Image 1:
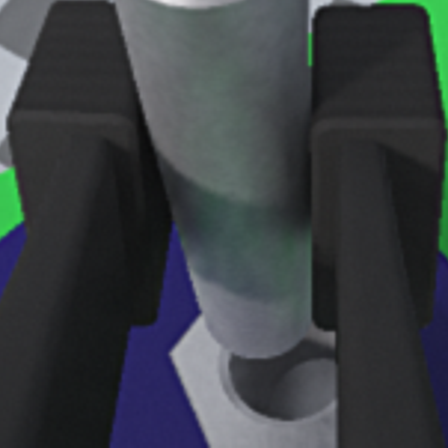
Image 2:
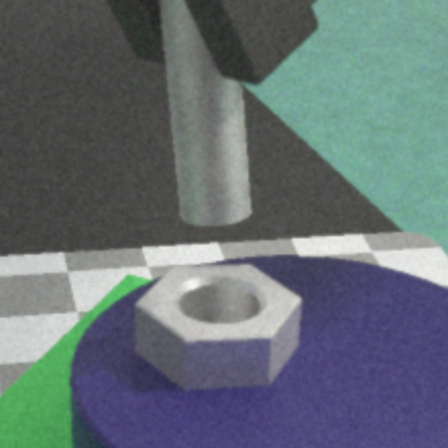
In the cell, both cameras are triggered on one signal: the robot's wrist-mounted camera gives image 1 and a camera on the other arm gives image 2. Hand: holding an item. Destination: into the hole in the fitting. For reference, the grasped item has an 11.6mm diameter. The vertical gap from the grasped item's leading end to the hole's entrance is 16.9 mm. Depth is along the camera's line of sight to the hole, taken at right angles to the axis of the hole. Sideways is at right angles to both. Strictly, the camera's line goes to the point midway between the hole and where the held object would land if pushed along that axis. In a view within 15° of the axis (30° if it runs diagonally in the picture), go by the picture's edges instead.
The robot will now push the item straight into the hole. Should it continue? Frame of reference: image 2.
No. Swing the item's upper end 6° to the right and 7° nearer to the camera, pivoting on its tip. Move the item 1.0 mm to the right. Then push it straight in.
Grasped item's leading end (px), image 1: (258,306)
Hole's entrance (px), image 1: (287,360)
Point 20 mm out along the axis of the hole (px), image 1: (250,309)
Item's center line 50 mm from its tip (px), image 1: (223,70)
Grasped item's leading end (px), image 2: (216,213)
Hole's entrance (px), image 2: (219,299)
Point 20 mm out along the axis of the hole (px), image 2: (222,194)
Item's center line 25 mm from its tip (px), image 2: (203,63)
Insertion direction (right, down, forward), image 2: [-0.10, 0.85, 0.52]
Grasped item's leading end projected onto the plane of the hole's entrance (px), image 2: (213,301)
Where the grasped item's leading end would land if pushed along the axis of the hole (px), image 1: (287,349)
